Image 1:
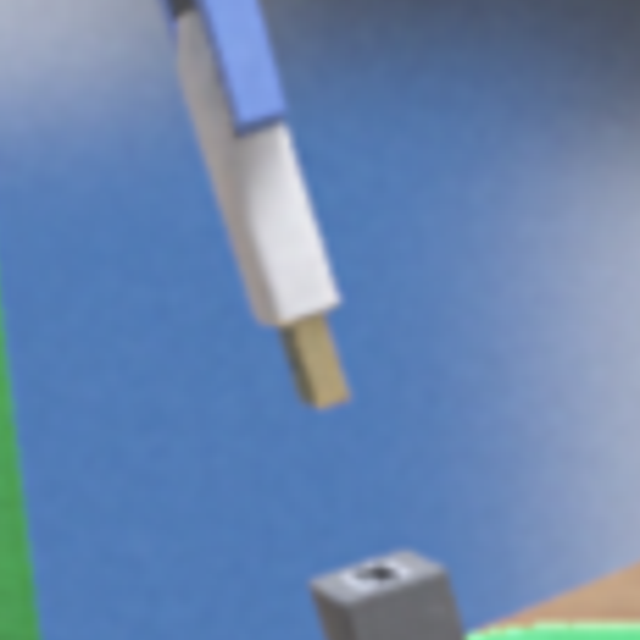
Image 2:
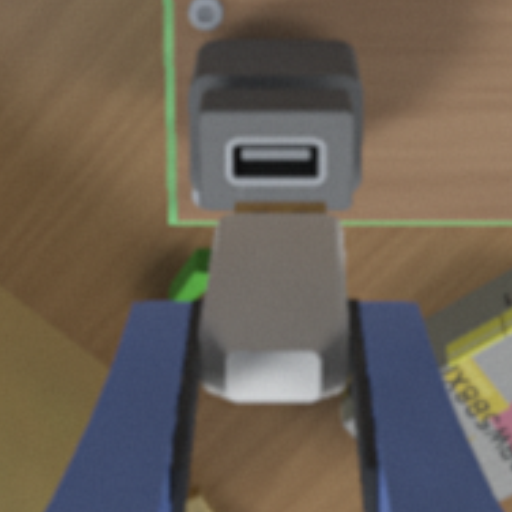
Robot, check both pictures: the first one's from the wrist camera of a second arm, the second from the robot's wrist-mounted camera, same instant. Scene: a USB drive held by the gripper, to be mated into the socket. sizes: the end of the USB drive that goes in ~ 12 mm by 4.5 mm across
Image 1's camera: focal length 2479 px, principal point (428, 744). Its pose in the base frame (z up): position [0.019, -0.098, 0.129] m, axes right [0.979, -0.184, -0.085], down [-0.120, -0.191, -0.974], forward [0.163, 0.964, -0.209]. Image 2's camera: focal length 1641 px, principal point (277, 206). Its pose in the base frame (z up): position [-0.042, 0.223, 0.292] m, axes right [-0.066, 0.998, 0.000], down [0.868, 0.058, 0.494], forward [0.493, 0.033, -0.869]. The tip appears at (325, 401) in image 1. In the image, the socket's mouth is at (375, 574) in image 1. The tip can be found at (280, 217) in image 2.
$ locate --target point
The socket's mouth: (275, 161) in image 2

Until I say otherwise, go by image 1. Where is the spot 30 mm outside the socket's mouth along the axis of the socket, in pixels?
(312, 361)
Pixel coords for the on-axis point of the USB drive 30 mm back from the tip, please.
(256, 182)
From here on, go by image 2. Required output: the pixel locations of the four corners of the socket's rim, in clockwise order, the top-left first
(231, 144), (320, 144), (319, 179), (232, 179)
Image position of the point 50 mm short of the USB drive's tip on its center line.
(273, 366)
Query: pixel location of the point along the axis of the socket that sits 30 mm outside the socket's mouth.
(275, 230)
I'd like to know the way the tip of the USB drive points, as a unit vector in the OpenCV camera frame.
[0.02, -0.30, 0.96]
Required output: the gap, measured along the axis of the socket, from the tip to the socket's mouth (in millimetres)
24.3 mm
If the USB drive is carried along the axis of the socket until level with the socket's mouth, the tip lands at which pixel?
(280, 163)
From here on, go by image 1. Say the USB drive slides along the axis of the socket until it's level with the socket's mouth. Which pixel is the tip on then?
(375, 573)
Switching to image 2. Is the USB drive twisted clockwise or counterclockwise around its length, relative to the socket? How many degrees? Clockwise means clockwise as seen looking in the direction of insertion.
0 deg
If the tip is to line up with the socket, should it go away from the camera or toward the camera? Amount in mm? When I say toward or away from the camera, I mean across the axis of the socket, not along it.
toward, 0.2 mm
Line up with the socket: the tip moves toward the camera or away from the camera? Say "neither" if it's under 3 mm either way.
neither
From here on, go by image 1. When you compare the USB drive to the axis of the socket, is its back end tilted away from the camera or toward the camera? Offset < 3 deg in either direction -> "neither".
neither
